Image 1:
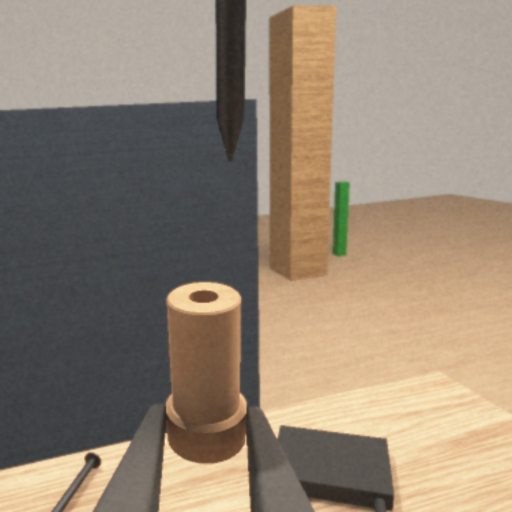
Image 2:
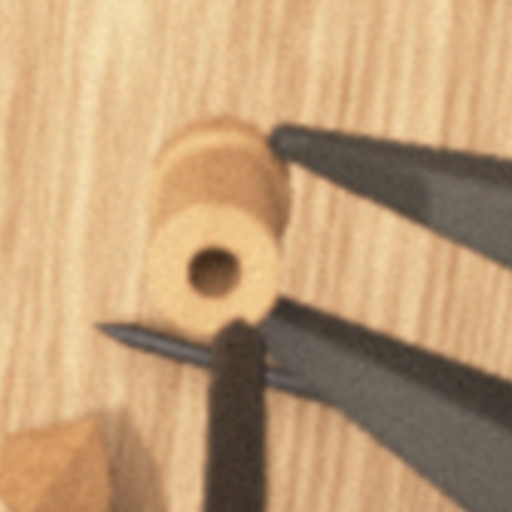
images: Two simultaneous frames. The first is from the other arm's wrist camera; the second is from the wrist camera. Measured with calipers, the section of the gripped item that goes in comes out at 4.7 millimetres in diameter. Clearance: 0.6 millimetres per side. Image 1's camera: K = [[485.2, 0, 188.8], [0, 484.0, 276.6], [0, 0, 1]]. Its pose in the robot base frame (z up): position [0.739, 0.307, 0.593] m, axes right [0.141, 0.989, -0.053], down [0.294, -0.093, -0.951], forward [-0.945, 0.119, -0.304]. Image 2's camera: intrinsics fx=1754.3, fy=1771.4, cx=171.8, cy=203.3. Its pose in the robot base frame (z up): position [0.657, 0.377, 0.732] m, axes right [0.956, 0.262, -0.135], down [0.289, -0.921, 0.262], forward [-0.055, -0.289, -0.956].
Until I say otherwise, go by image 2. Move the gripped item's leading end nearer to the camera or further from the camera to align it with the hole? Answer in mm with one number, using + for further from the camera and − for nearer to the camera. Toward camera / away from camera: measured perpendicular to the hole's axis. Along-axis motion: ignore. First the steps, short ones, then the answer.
Image 2: leading end at x=238, y=318, hole at x=214, y=272
Image 1: leading end at x=230, y=161, hole at x=203, y=296
Let g be the gap along the axis, d the offset away from image 2's camera, and s the offset to the right in image 2
s ≈ 2.5 mm
In image 2 it looks 3.9 mm out along the axis: 0.32 g + 0.95 d - 0.02 s = 3.9
In image 1 it looks 22.8 mm out along the axis: 0.9 g - 0.17 d - 0.39 s = 22.8
Solving: g = 25.6 mm, d = -4.5 mm
Answer: +4.5

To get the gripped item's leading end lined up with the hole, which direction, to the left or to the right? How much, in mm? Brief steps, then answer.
Leading end at x=238, y=318, hole at x=214, y=272
Gap along the axis ≈ 25.5 mm
Pushed straight in, it lands at x=240, y=232
Its miss has a component of 24.0 px to the right
Scale that way ≈ 9.79 px/mm
Offset = 24.0 / 9.79 = 2.5 mm
Answer: Left, 2.5 mm

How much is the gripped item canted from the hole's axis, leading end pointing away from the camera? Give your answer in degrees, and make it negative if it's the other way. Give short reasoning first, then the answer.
Leading end at x=238, y=318
30 mm back along its center line: x=235, y=462
If it were straight, that would be at x=235, y=463
The difference has a component of 0.9 px nearer to the camera
At about 12.98 px/mm, that's 0.9 / 12.98 = 0.1 mm
Its tail end leans asin(0.1 / 30) = 0° that way
Answer: 0
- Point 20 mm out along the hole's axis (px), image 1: x=201, y=193
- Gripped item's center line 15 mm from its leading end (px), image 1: x=230, y=64
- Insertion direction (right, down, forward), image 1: [0.03, 0.92, 0.39]
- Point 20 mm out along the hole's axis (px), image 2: x=210, y=342
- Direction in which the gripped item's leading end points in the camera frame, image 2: [0.04, -0.28, 0.96]
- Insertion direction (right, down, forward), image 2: [0.04, -0.28, 0.96]
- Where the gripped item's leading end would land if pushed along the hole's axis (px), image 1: x=229, y=297

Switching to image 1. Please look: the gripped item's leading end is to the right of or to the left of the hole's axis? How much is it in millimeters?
Right, 5.0 mm

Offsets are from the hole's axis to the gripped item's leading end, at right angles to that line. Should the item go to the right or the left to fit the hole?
It should go to the left.
